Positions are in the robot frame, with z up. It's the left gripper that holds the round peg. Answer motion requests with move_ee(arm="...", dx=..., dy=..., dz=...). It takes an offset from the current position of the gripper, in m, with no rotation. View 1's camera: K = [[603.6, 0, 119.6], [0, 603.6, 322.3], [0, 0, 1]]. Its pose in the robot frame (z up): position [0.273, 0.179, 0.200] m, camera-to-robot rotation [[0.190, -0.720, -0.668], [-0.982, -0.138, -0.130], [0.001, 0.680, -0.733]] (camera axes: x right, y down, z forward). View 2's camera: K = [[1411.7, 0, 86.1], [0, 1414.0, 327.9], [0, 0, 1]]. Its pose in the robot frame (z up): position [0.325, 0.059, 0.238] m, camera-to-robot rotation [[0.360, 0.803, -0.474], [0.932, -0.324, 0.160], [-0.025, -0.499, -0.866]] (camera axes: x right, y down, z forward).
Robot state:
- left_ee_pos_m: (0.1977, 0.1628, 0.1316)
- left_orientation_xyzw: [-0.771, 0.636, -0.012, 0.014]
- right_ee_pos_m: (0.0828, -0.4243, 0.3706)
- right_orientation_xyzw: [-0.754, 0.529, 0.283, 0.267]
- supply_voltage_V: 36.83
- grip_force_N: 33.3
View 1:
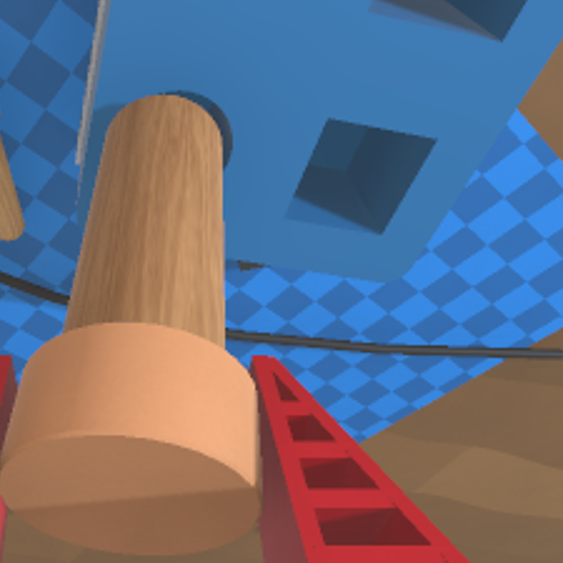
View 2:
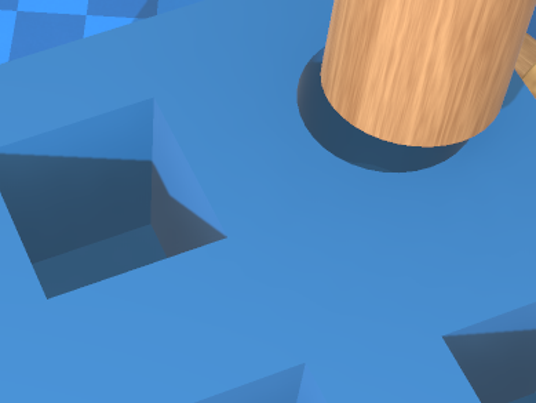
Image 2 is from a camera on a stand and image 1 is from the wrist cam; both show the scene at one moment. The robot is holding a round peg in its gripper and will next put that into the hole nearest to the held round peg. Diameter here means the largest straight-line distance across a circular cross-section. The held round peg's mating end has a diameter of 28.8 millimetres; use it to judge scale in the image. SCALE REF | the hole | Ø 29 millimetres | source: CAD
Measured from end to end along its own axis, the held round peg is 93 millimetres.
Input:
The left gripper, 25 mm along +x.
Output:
move_ee(arm="left", dx=0.0250, dy=0.0000, dz=0.0000)
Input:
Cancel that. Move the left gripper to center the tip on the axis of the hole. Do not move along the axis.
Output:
move_ee(arm="left", dx=-0.0005, dy=-0.0034, dz=0.0000)
